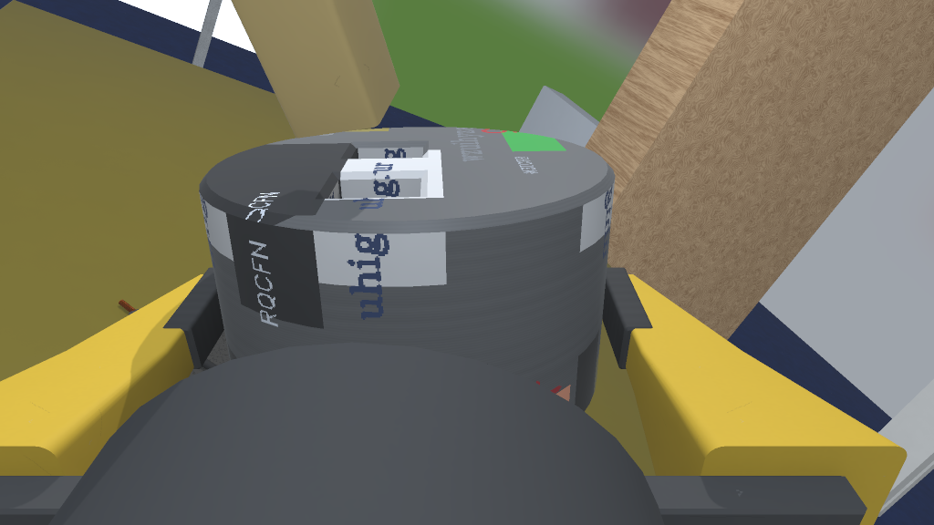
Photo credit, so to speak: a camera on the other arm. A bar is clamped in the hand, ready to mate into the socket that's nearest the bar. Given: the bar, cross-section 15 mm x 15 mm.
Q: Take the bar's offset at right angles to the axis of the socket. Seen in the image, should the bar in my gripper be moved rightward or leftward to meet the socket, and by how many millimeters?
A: Rightward, 4 mm

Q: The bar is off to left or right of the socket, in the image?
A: Left

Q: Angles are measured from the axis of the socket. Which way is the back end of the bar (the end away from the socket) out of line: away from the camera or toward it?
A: Toward it

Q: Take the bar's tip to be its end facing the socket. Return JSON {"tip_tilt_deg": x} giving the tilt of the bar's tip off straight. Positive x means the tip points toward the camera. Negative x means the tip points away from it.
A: {"tip_tilt_deg": -15}

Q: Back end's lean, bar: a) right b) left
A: b

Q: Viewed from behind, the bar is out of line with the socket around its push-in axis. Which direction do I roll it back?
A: Counterclockwise

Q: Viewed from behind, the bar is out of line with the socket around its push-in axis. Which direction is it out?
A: Clockwise

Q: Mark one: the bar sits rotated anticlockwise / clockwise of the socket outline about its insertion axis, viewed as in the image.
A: clockwise
